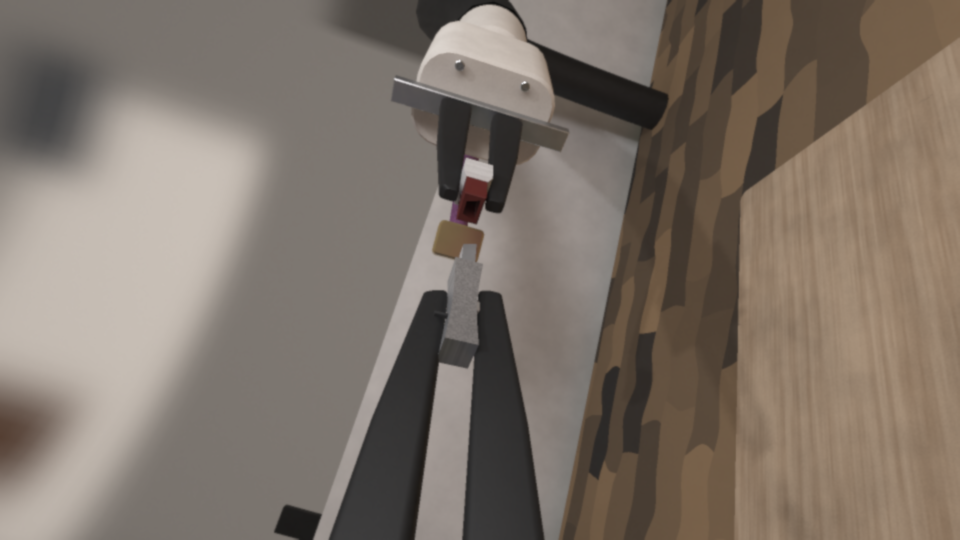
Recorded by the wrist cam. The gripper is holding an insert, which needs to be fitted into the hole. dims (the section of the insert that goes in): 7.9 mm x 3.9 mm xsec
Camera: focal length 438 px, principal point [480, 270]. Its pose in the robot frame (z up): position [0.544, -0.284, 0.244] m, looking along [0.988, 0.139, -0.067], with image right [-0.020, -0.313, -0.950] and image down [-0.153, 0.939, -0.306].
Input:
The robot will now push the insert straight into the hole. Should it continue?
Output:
Yes. It's lined up and straight, so slide it straight in.
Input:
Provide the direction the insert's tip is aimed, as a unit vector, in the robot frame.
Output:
[0.85, -0.52, 0.11]
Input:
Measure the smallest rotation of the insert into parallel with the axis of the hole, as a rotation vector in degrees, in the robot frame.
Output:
[0, 0, 0]
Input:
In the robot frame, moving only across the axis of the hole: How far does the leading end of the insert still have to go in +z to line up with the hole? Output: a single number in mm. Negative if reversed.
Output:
0.3
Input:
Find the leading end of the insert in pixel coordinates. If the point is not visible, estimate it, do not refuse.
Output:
[467, 251]
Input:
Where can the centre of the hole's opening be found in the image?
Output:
[470, 209]
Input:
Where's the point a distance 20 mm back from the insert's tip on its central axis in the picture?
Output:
[462, 294]
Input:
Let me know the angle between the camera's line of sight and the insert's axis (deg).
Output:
38°
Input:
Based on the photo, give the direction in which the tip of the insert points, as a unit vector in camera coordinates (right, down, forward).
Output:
[0.04, -0.65, 0.76]
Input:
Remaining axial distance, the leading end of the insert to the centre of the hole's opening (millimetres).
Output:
25.0 mm
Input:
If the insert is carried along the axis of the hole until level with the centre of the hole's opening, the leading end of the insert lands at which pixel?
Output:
[471, 208]
